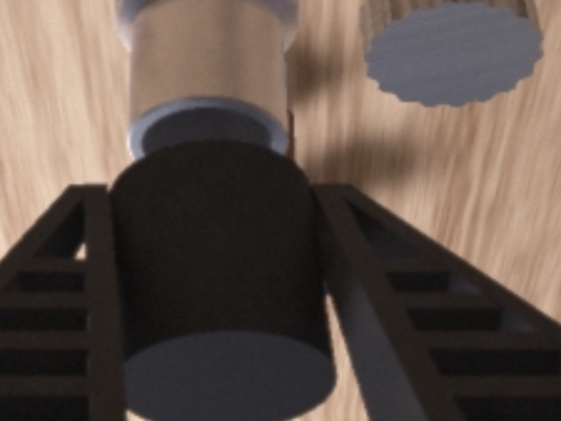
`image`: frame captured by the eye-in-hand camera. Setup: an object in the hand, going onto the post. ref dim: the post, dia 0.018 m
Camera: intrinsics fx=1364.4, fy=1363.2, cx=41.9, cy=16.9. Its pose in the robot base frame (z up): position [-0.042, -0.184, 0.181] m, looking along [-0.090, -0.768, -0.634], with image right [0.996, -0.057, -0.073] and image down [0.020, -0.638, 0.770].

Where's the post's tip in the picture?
(207, 145)

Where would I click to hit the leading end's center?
(208, 196)

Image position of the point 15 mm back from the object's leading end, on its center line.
(218, 320)

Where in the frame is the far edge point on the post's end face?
(207, 189)

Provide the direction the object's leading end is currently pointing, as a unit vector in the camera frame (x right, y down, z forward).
[0.01, -0.75, 0.66]

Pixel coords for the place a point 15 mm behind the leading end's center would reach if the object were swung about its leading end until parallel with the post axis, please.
(209, 322)

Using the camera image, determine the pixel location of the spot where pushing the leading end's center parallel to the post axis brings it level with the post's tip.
(208, 145)

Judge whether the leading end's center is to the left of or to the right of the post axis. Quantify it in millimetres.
0 mm

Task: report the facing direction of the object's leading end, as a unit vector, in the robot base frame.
[-0.06, -0.02, -1.00]

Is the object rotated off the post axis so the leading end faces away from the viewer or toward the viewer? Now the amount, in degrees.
1° away

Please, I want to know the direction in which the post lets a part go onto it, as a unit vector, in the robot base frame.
[0.00, 0.00, -1.00]

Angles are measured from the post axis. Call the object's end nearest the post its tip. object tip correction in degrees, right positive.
4
